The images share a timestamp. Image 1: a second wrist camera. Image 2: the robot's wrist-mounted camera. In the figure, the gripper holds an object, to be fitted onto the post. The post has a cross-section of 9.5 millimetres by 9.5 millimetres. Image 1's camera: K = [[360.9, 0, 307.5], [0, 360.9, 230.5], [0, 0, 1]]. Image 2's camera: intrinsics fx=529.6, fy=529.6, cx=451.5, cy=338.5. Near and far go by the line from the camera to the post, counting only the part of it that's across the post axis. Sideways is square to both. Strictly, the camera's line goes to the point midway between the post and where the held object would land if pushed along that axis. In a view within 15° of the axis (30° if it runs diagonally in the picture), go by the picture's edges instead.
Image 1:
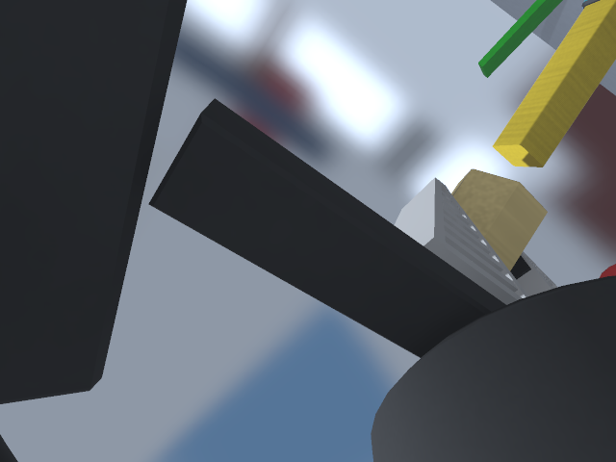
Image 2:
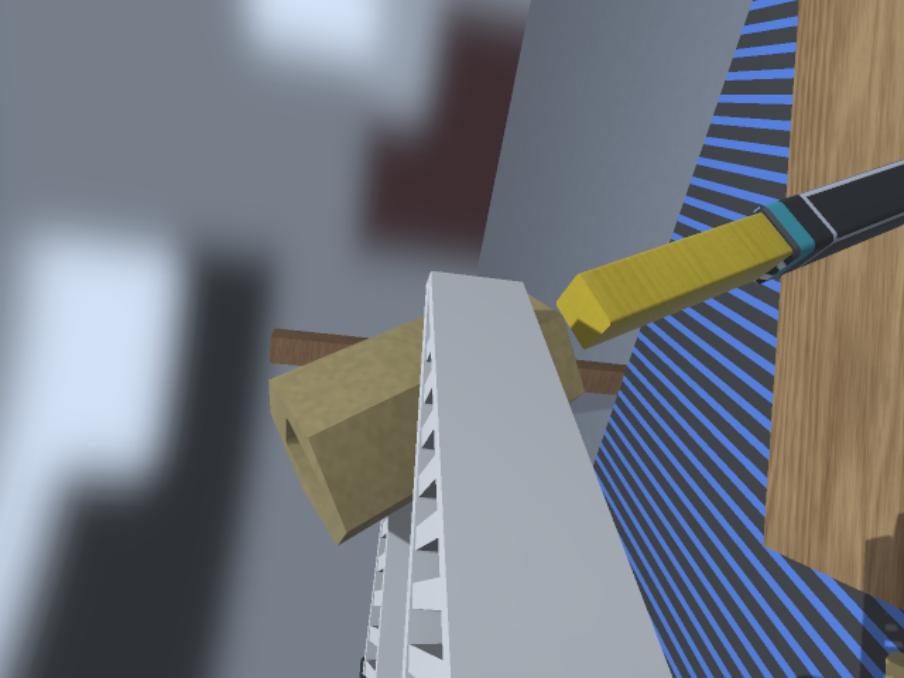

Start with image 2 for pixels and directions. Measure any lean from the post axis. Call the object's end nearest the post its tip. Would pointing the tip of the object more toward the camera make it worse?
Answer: No
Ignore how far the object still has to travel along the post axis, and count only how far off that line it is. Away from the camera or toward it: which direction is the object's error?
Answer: Toward the camera.
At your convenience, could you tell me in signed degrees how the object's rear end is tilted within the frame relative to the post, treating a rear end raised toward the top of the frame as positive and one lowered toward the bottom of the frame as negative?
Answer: -5°
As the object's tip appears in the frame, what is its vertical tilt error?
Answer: Tip tilted up
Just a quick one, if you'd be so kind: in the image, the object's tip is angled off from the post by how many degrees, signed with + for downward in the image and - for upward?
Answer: -5°
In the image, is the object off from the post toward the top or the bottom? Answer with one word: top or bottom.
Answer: bottom
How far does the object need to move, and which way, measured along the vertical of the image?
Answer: 3 mm toward the top
